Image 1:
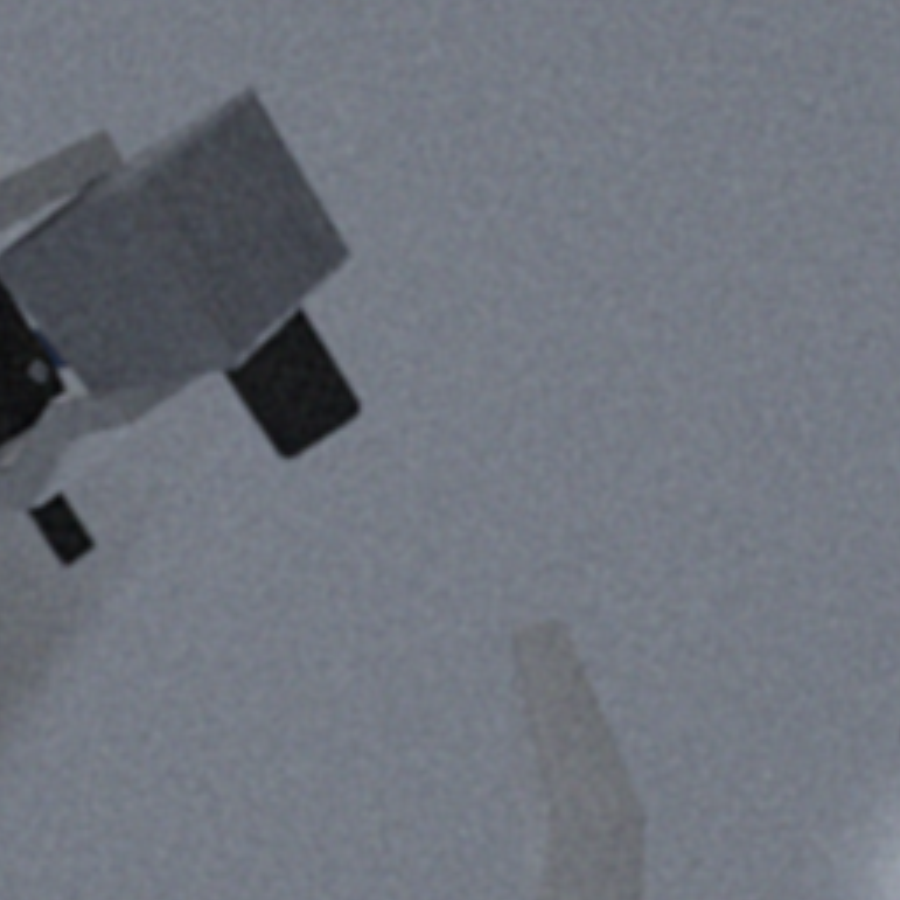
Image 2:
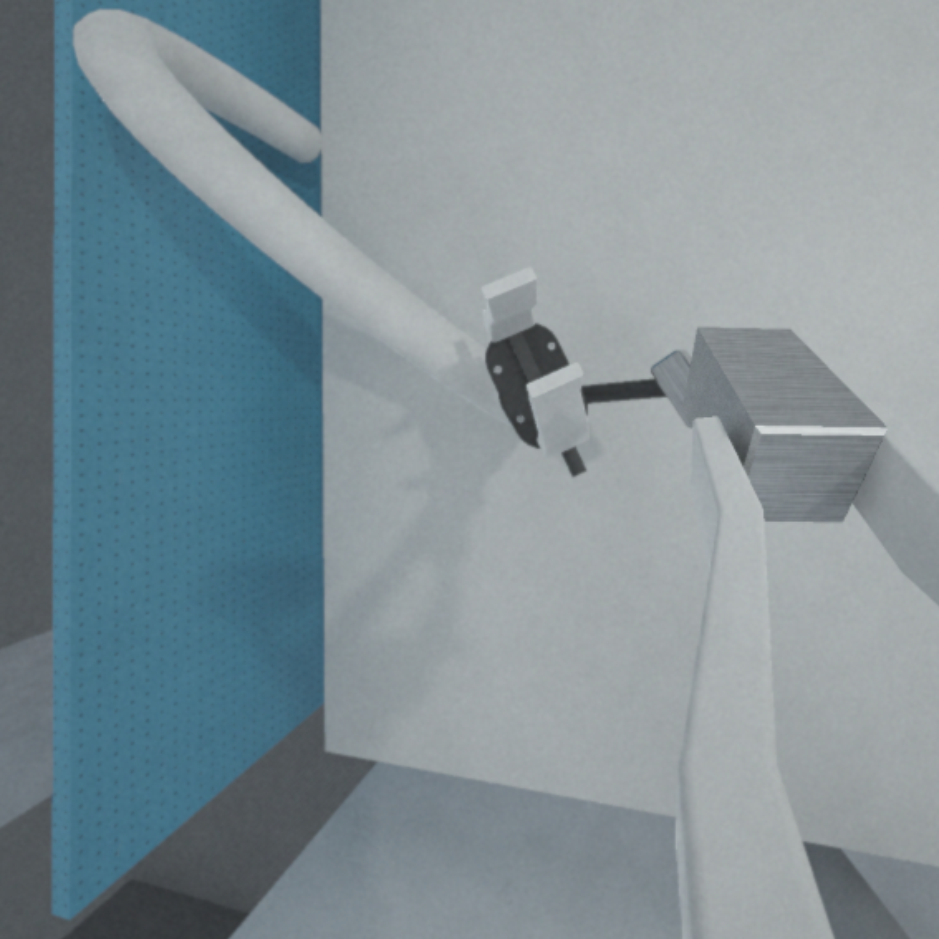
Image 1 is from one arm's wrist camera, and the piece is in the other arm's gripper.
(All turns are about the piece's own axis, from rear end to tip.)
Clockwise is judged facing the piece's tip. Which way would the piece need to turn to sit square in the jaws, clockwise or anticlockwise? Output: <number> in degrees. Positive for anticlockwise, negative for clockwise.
-8
